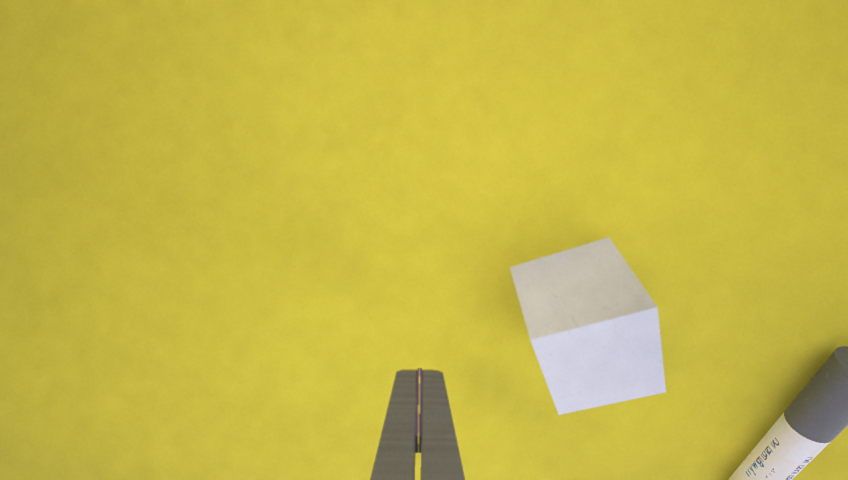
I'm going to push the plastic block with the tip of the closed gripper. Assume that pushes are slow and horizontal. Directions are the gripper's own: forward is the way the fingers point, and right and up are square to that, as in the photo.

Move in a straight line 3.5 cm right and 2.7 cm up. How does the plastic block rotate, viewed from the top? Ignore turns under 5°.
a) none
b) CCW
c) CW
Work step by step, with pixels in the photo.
The push goes from (419, 376) to (546, 318).
In the photo, it goes mostly right.
The center of mass is at (583, 326). Projected to the push's height, it's at (592, 346).
The push's line passes above the center of mass.
Pushing right, above the center of mass, turns it clockwise.
Answer: c
